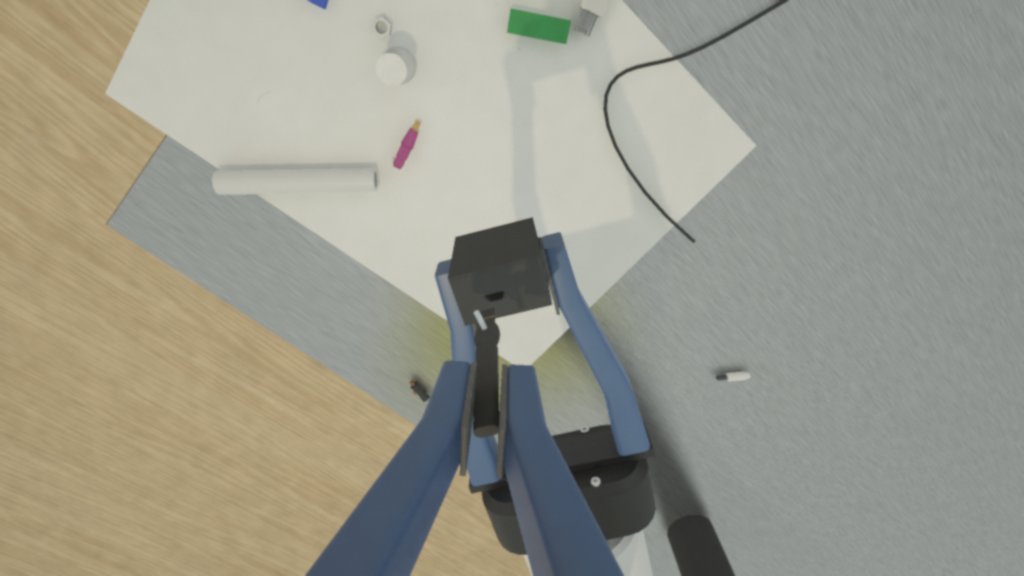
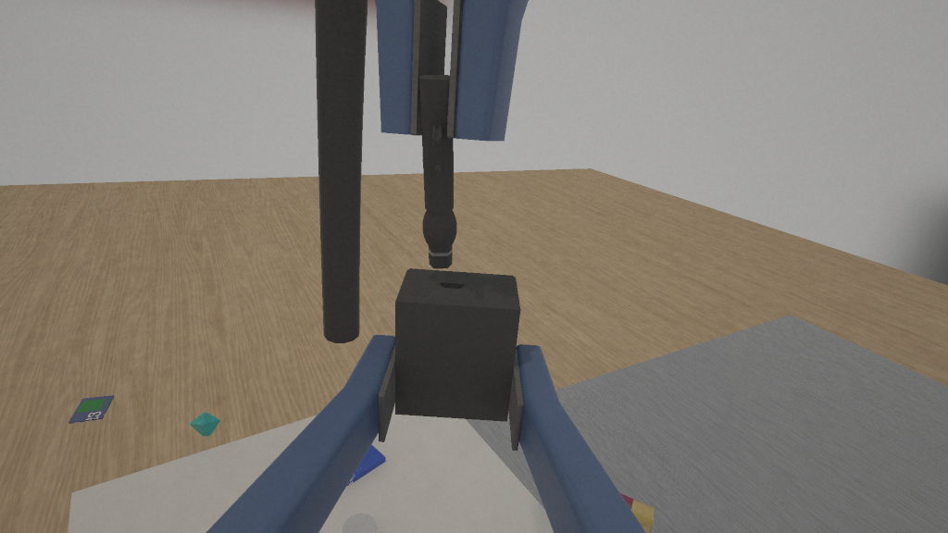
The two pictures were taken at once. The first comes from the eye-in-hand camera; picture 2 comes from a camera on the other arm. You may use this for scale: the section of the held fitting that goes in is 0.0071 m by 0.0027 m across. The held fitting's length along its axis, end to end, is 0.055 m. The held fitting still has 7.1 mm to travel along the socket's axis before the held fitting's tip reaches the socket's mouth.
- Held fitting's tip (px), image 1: [487, 311]
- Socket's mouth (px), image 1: [495, 296]
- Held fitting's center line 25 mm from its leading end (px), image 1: [486, 359]
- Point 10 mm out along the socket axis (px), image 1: [495, 309]
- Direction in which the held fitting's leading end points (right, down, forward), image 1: [-0.03, -0.63, 0.78]
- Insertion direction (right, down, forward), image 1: [-0.03, -0.47, 0.88]
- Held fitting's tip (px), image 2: [440, 266]
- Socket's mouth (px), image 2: [451, 285]
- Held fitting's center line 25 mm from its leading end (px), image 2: [438, 190]
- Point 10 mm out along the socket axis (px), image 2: [453, 256]
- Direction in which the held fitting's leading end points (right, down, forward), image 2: [-0.02, 0.83, 0.55]
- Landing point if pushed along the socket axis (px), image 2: [439, 287]
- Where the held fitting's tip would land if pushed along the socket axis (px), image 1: [487, 302]
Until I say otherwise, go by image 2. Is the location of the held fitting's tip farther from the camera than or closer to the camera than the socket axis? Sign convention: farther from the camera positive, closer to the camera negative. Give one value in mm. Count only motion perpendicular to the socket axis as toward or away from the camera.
-1.6
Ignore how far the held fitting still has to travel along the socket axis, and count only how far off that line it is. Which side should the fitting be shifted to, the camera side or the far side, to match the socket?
The far side, 1.6 mm.
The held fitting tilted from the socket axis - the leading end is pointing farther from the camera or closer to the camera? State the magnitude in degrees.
10° farther
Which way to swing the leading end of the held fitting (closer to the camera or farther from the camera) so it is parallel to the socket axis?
Closer
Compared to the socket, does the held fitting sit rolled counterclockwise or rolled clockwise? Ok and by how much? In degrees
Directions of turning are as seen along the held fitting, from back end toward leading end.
4° counterclockwise
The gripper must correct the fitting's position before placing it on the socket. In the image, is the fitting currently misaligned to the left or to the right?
To the left
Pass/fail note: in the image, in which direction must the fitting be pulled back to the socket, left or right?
Right
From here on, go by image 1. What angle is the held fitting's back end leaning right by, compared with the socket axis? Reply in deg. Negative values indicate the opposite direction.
1
